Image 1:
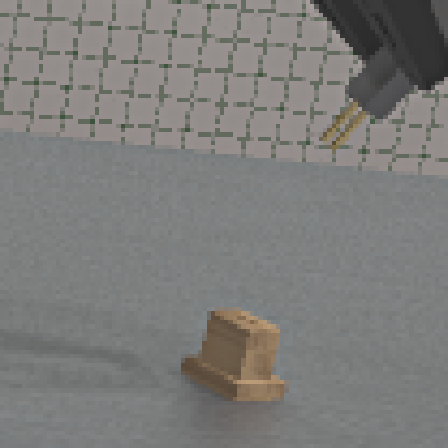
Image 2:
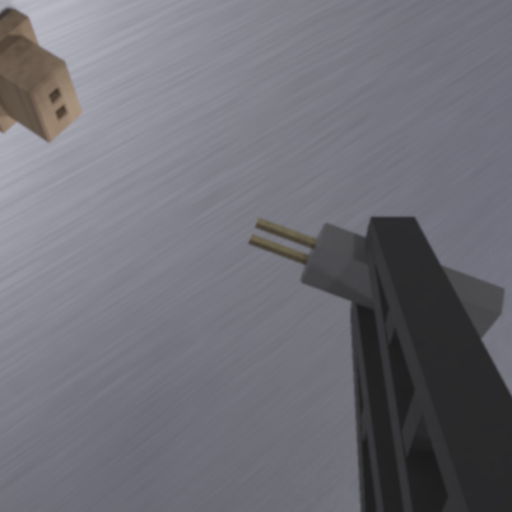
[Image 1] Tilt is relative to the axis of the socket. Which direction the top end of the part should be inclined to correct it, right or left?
It should be inclined to the left.
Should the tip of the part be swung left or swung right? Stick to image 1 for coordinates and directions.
It should be swung right.
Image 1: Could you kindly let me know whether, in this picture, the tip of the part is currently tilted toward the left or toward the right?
The tip is tilted toward the left.
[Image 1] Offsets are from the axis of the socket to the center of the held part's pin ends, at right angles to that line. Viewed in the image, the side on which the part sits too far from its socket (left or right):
Right
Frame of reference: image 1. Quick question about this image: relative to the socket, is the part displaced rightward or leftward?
It's displaced rightward.
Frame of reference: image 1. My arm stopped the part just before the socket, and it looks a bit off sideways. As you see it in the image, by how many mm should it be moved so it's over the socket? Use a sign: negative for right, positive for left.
+7.0 mm
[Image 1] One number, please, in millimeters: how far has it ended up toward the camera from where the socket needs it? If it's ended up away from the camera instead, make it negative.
+2.8 mm
